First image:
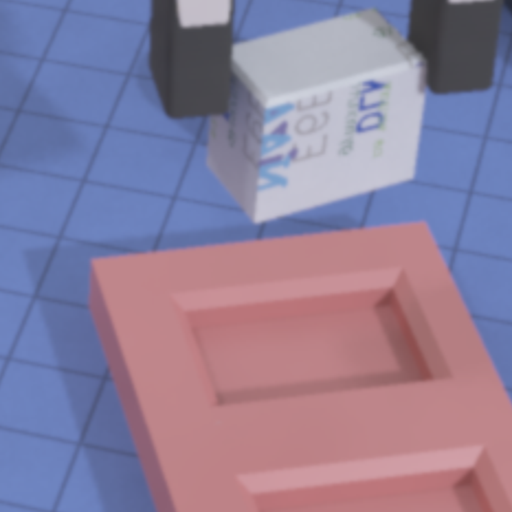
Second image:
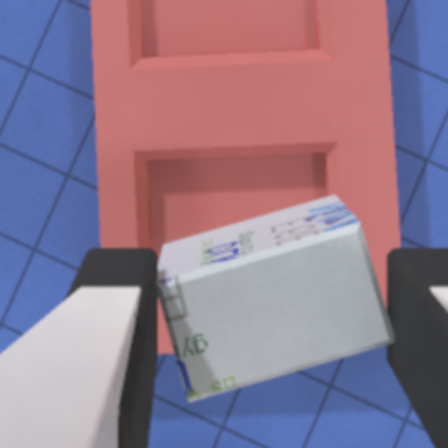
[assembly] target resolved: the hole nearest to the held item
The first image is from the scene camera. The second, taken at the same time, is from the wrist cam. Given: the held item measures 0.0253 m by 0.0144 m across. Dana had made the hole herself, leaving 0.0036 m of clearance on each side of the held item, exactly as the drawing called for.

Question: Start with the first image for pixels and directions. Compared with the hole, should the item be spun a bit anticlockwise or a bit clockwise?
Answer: clockwise
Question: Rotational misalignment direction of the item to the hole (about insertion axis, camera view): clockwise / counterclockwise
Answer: counterclockwise
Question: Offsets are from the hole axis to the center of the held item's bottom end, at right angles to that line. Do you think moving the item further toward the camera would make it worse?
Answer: No
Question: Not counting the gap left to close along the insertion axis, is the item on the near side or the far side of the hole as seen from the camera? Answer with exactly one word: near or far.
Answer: far
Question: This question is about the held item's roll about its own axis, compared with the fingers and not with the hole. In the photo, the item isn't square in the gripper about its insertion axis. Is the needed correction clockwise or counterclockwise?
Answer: Clockwise
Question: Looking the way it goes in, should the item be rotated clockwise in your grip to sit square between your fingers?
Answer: Yes
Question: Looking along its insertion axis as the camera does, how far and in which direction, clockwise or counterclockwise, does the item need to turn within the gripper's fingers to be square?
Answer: It needs to turn 16° clockwise in the fingers.
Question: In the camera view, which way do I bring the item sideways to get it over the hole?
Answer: To the right
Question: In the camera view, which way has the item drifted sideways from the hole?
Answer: To the left
